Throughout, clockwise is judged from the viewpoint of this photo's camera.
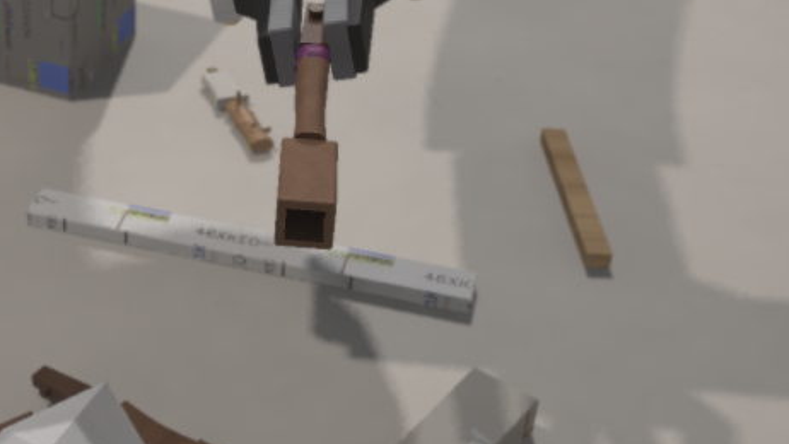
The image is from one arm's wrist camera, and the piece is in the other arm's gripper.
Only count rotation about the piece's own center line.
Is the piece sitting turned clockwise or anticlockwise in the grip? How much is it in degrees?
13.1 degrees clockwise
